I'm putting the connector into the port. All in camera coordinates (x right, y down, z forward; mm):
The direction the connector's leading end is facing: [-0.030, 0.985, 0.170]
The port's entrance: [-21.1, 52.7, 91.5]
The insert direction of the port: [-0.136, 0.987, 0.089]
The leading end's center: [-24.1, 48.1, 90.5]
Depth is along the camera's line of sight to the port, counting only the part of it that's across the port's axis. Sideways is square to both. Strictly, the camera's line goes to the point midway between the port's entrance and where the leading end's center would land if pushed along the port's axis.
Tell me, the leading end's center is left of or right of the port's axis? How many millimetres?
left, 3.7 mm

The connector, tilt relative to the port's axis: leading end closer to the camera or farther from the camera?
farther

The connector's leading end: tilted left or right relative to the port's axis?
right
